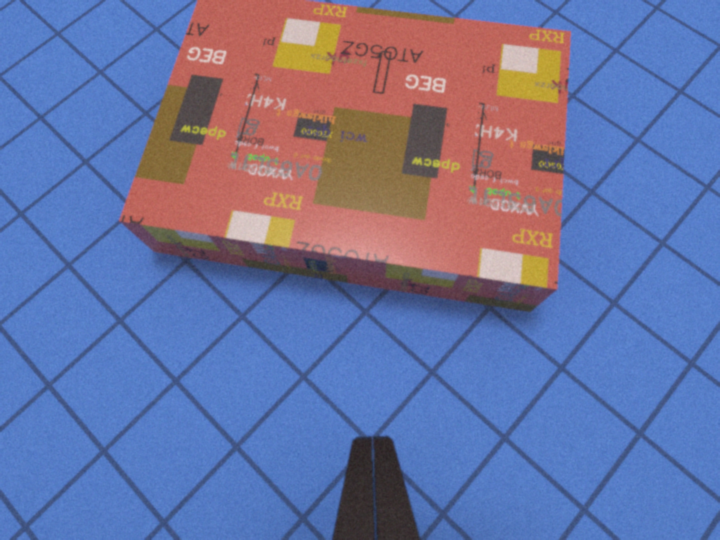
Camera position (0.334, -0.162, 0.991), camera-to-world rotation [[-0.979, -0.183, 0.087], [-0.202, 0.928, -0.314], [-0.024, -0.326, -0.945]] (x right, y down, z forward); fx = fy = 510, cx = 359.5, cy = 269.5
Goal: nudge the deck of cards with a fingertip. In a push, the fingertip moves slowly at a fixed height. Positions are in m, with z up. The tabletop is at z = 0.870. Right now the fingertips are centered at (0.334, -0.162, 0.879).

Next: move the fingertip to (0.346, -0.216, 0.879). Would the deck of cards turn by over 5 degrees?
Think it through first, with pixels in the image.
The push goes from (372, 448) to (364, 207).
In the image, it goes mostly up.
The center of mass is at (359, 143).
The push's line passes through the center of mass.
Pushing up, through the center of mass, slides it with almost no turn.
Answer: No
